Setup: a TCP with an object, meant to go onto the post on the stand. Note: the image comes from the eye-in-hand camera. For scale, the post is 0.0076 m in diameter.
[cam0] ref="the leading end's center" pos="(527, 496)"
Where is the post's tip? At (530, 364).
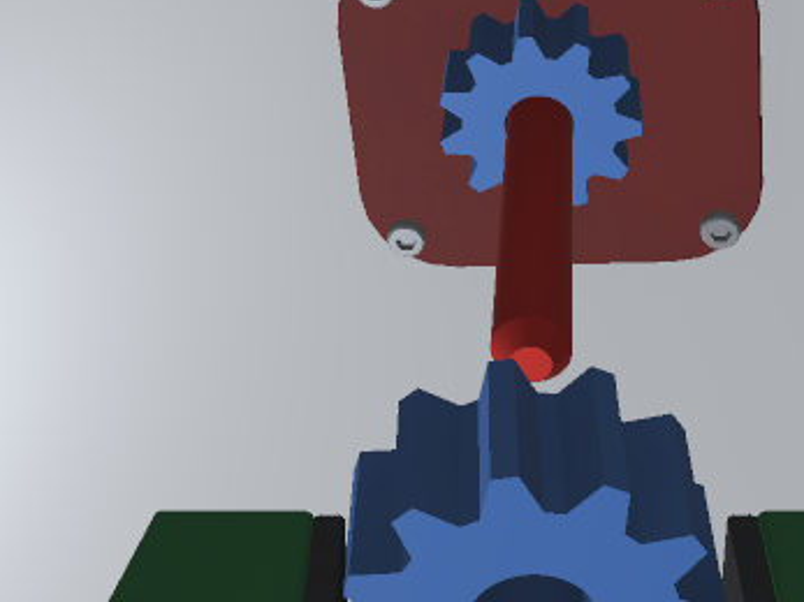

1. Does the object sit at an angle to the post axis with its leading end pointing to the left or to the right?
Left
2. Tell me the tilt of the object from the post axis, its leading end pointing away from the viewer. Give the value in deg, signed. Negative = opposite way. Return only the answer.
0
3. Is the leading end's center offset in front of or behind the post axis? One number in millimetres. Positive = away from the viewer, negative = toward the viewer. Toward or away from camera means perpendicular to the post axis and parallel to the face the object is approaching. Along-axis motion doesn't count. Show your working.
Leading end at (527, 496), post at (530, 364)
Gap along the axis ≈ 28.7 mm
Pushed straight on, it lands at (537, 219)
Its miss has a component of 144.7 px toward the viewer
Scale that way ≈ 9.14 px/mm
Offset = 144.7 / 9.14 = 15.8 mm
Answer: -15.8
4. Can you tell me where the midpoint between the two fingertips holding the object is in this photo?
(534, 586)
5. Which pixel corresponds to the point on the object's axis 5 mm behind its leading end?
(530, 563)
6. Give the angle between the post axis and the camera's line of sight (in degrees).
43
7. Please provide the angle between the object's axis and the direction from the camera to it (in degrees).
48
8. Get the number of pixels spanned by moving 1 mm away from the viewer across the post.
8.8
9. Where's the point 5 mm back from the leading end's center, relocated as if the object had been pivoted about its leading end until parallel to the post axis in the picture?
(525, 562)
